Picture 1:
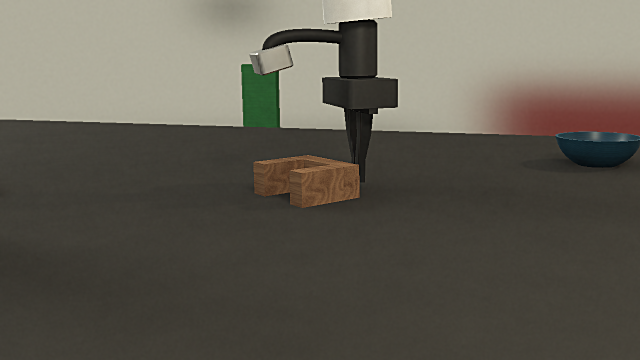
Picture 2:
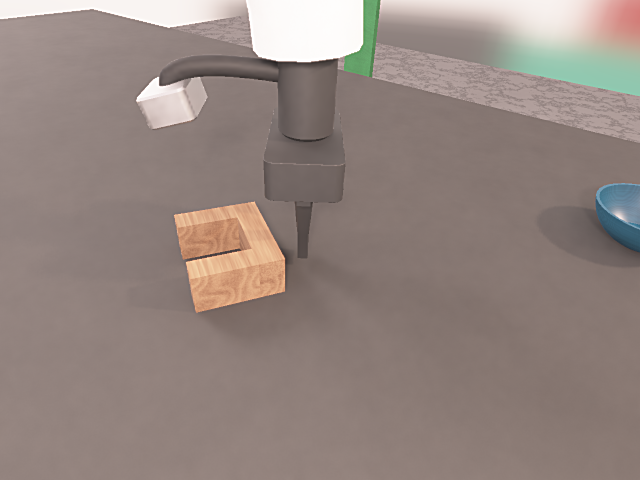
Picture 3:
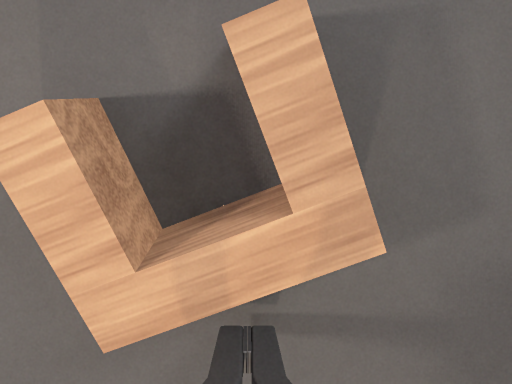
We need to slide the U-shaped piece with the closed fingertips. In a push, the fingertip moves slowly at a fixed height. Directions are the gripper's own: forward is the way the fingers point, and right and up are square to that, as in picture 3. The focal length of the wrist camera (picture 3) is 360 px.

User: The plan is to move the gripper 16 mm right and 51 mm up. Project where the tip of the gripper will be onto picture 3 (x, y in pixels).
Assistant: [291, 213]

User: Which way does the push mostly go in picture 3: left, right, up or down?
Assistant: up

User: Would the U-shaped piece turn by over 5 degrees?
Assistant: Yes.
